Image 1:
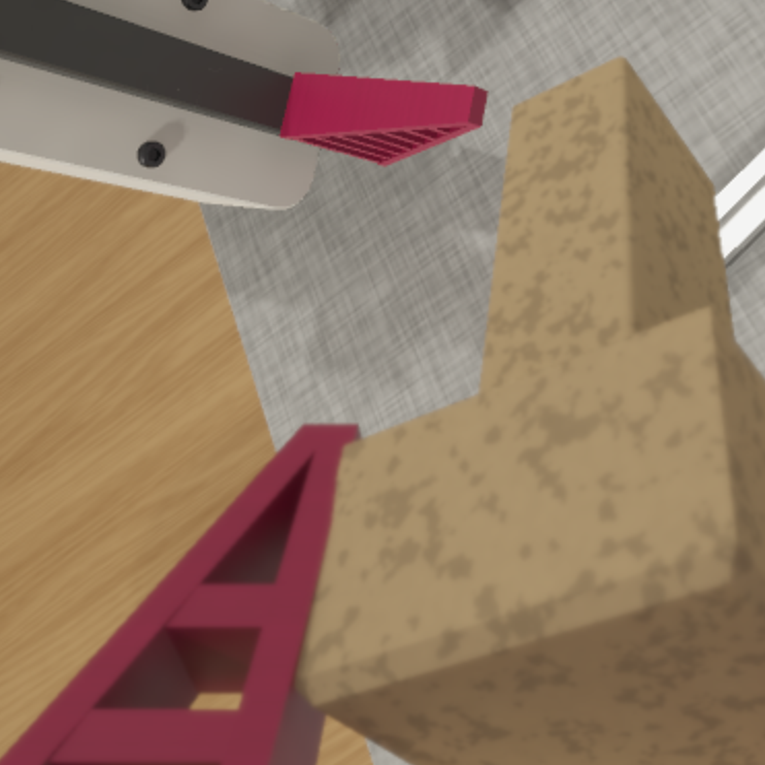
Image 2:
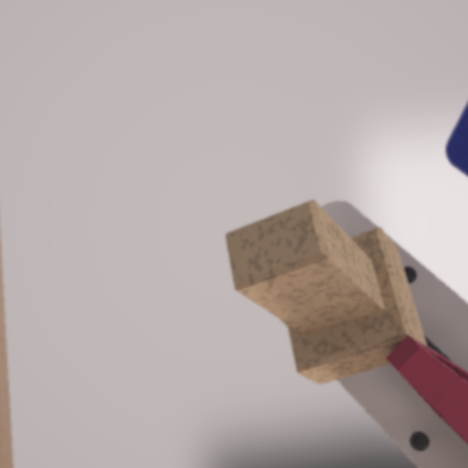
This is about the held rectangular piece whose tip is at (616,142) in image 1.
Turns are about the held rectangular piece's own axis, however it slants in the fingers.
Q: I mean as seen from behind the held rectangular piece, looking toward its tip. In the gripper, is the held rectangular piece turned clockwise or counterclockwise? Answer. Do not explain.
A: Counterclockwise
